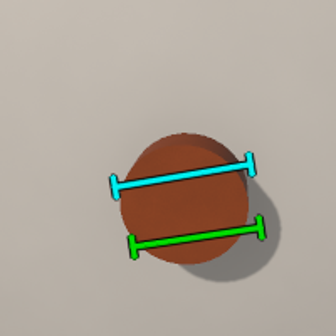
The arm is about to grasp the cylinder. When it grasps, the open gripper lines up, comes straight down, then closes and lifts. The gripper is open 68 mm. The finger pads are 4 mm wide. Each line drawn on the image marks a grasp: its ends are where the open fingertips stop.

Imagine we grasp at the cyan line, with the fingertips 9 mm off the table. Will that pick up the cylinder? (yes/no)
yes
